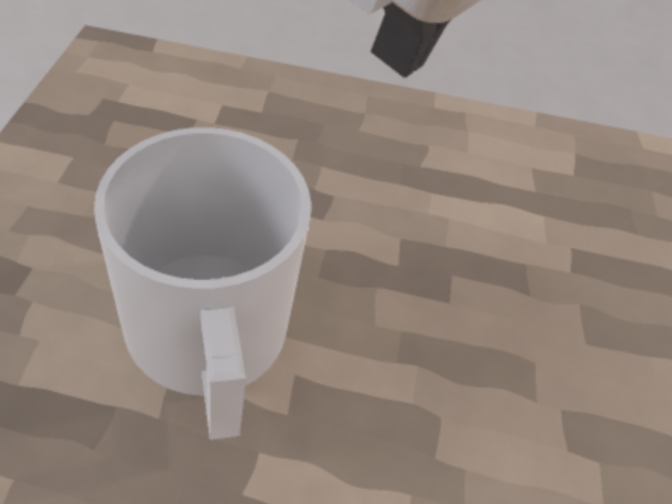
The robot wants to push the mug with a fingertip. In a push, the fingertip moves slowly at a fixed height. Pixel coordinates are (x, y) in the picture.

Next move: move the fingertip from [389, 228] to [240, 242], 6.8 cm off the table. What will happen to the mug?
It slides along with almost no turn.
